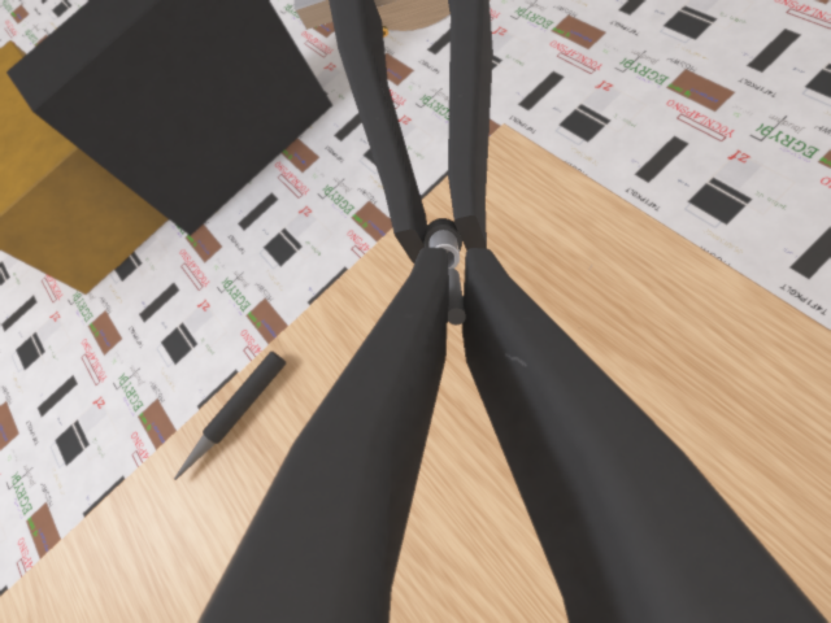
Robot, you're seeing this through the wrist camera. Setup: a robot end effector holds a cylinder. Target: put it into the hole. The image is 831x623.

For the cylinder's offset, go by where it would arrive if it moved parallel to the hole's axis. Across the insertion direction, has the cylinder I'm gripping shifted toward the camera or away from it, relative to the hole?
It has shifted away from the camera.
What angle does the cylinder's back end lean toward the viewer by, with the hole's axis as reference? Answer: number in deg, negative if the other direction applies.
0
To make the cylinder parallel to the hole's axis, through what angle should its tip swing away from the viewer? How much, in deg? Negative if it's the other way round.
0
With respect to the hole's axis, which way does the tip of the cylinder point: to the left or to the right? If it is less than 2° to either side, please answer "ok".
ok
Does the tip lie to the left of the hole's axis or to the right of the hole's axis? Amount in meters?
0.0014 m right
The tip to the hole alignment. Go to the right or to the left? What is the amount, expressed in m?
0.0014 m left
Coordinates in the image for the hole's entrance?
[444, 259]
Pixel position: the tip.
[451, 275]
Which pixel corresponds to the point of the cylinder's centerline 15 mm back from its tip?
[453, 296]
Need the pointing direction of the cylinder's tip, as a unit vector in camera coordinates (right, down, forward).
[0.02, -0.40, 0.92]
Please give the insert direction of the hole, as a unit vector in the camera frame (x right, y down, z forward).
[0.02, -0.40, 0.92]
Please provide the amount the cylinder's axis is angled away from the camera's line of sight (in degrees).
20
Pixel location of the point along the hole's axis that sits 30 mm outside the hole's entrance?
[448, 299]
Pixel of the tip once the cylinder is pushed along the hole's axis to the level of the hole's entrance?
[450, 269]
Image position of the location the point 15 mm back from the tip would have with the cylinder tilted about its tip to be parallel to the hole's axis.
[454, 296]
